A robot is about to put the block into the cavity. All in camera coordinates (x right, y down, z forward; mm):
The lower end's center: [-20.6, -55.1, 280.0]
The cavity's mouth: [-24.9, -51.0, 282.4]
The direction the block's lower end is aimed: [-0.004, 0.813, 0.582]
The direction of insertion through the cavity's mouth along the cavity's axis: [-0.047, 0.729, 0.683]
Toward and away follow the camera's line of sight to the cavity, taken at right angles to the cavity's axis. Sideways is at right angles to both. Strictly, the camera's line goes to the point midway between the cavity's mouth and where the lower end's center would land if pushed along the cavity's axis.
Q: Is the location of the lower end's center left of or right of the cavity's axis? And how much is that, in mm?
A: right, 4.1 mm
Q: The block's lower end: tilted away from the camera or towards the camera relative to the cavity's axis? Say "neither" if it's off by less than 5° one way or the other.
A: towards
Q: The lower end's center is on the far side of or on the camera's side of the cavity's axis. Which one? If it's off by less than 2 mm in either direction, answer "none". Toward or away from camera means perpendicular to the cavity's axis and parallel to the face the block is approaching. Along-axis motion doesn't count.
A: none
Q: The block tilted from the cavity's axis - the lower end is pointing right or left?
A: right
